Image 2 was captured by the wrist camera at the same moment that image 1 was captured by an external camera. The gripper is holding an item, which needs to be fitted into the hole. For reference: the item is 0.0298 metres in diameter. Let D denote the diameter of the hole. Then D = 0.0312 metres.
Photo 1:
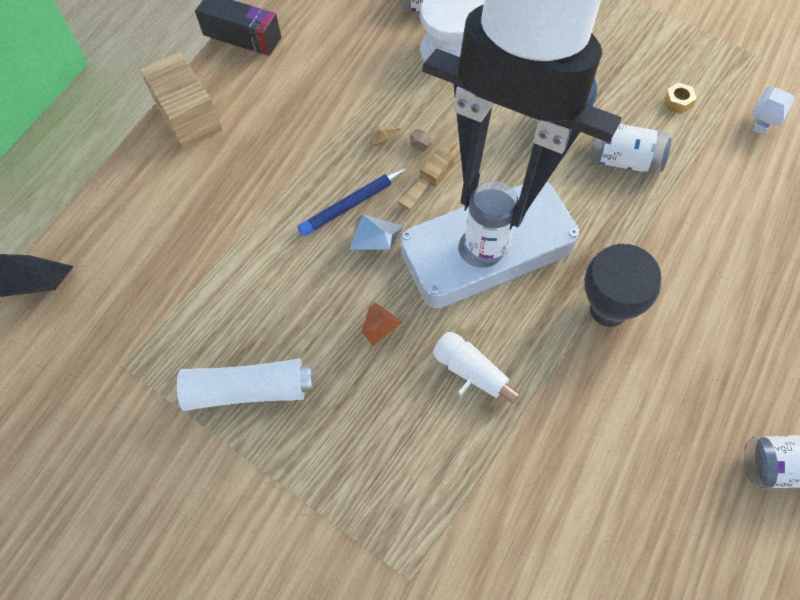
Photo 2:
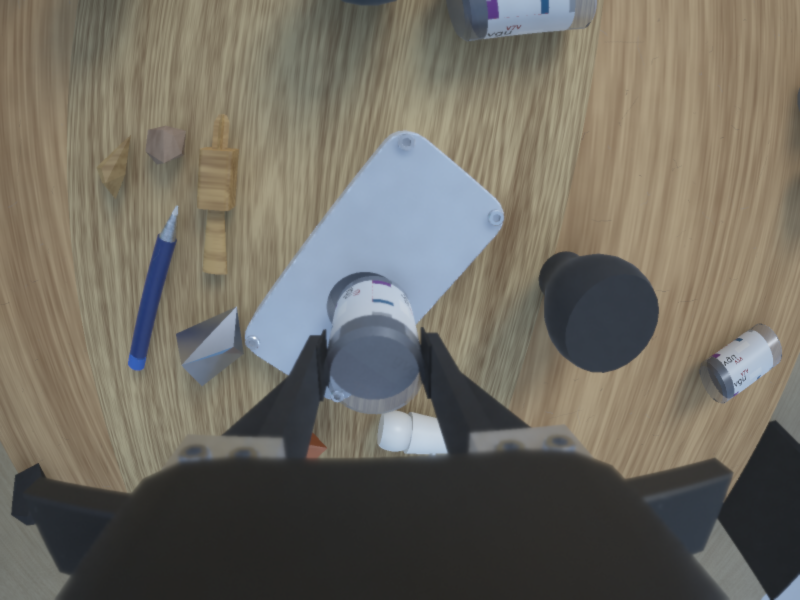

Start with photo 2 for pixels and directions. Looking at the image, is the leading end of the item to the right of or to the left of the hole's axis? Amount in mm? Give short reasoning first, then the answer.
Leading end at (373, 310), hole at (364, 307)
Gap along the axis ≈ 3.4 mm
Pushed straight in, it lands at (373, 306)
Its miss has a component of 8.4 px to the right
Scale that way ≈ 2.47 px/mm
Offset = 8.4 / 2.47 = 3.4 mm
Final answer: right, 3.4 mm
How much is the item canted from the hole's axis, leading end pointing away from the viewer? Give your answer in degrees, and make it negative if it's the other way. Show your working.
If it were straight, the item would be seen about 25° from end-on
It's seen about 21° from end-on
Its back end leans 25 - 21 = 4° toward the viewer, so its leading end points away from the viewer
Final answer: 4
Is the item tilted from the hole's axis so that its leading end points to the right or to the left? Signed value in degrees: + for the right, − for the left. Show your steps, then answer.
Leading end at (373, 310)
50 mm back along its center line: (374, 372)
If it were straight, that would be at (375, 381)
The difference has a component of 0.7 px to the left
At about 3.38 px/mm, that's 0.7 / 3.38 = 0.2 mm
Its back end leans asin(0.2 / 50) = 0° that way
Final answer: 0
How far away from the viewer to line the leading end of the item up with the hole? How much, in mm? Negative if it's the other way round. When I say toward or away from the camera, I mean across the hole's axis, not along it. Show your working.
Photo 2: leading end at (373, 310), hole at (364, 307)
Photo 1: leading end at (486, 246), hole at (481, 247)
Let g be the gap along the axis, d the offset away from photo 2's camera, and s the offset to the right in photo 2
s ≈ 3.4 mm
In photo 2 it looks 0.9 mm out along the axis: 0.42 g + 0.91 d - 0.02 s = 0.9
In photo 1 it looks 1.1 mm out along the axis: 0.51 g - 0.81 d - 0.3 s = 1.1
Solving: g = 3.4 mm, d = -0.5 mm
Final answer: 0.5
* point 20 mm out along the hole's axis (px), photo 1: (483, 231)
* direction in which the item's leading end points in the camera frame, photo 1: [-0.01, 0.49, 0.87]
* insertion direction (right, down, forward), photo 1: [0.02, 0.44, 0.90]
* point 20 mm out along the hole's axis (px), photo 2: (364, 331)
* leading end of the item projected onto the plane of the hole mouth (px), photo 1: (486, 248)
